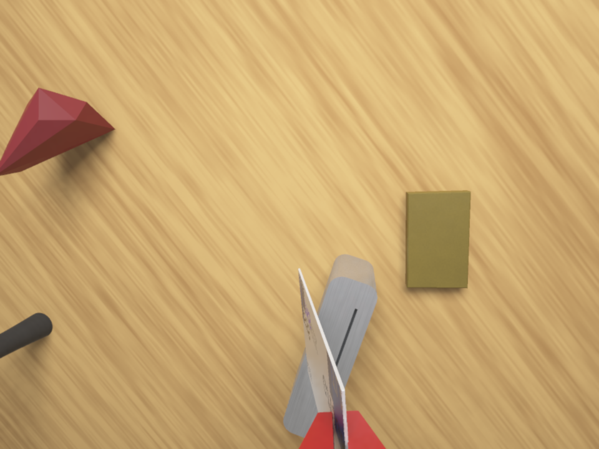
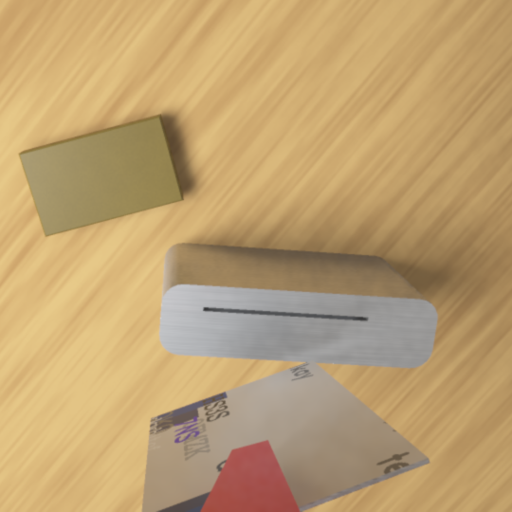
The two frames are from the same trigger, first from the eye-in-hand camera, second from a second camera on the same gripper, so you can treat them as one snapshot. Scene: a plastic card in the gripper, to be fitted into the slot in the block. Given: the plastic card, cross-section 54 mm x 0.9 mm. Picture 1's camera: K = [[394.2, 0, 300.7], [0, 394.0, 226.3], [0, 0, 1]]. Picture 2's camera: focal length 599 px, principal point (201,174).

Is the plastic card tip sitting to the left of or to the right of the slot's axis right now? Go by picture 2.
Left

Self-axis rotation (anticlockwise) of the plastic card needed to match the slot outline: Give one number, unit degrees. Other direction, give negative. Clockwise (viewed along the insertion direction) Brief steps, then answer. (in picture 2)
Across its tip, its midline runs from (155,417) to (308,362)
Matched to the slot, that would run from (151,385) to (313,394)
So it's rolled about 22° anticlockwise
Final answer: -22

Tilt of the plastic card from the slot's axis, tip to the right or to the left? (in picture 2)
Left

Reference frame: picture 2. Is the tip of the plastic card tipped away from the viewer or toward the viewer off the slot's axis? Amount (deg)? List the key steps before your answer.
If it were straight, the plastic card would be seen about 31° from end-on
It's seen about 15° from end-on
Its back end leans 31 - 15 = 16° toward the viewer, so its tip points away from the viewer
Final answer: Away, 16 degrees

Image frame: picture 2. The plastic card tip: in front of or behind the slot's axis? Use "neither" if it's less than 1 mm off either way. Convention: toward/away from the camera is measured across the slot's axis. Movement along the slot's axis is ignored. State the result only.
Behind

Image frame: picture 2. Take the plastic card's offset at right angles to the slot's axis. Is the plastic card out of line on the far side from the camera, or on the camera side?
On the far side from the camera, 15.1 mm.
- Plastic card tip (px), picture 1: (304,321)
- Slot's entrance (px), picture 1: (338,357)
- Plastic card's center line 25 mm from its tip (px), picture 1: (312,350)
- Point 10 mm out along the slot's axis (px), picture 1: (337,367)
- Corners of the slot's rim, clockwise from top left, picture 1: (354,310), (357,311), (324,401), (321,400)
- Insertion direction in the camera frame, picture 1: [0.14, -0.17, 0.97]
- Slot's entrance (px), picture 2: (286,314)
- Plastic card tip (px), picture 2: (233,390)
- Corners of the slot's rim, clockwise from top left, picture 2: (206,307), (365,317), (365,321), (205,311)
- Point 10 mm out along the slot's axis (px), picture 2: (292,327)
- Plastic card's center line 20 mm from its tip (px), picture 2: (240,407)
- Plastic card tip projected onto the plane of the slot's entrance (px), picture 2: (230,374)
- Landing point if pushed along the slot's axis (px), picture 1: (306,313)
